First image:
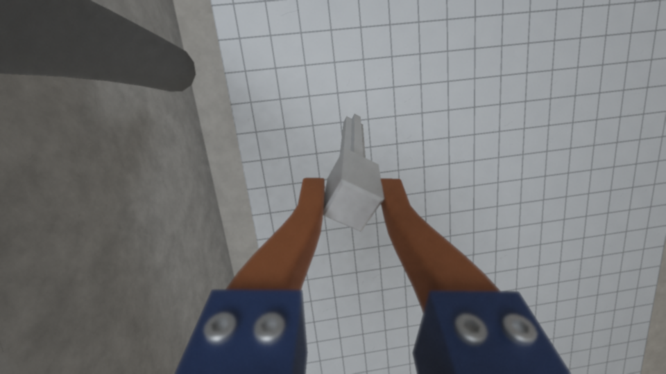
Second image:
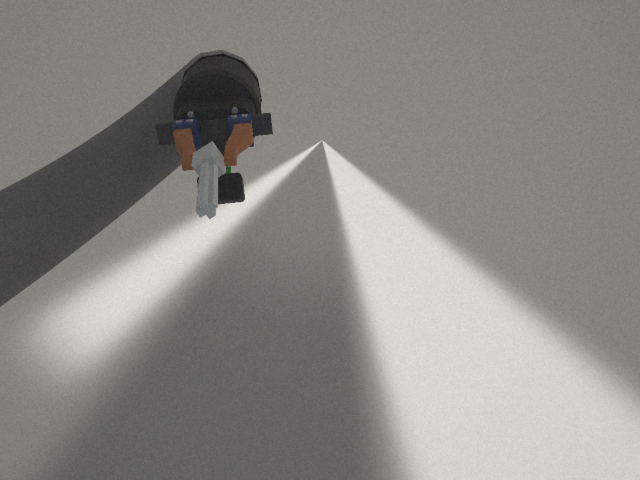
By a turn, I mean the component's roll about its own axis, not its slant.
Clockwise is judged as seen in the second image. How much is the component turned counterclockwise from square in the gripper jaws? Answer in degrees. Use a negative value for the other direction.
25.8

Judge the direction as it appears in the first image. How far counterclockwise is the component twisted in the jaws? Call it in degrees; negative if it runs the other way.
-25.8

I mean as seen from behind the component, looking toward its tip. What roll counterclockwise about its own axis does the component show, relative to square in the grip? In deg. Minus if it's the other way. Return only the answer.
-25.8

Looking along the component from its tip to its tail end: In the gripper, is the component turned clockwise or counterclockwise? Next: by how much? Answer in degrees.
Counterclockwise, 25.8°
